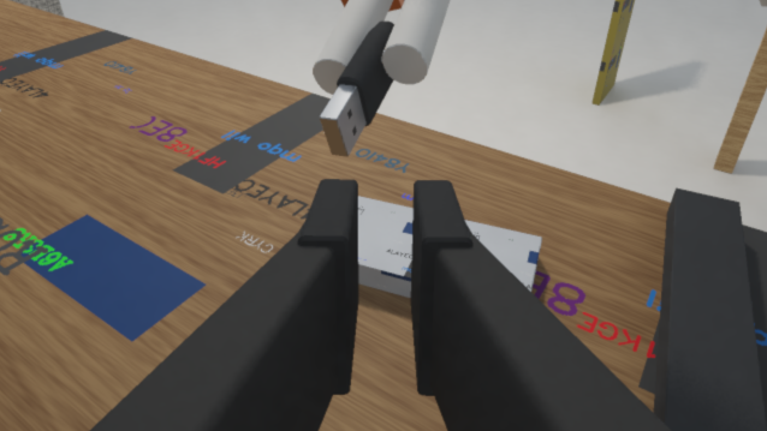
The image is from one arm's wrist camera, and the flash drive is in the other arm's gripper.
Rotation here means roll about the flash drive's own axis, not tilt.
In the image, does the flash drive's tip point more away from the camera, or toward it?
toward
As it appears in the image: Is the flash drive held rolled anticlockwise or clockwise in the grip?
clockwise
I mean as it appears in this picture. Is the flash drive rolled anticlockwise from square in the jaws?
no
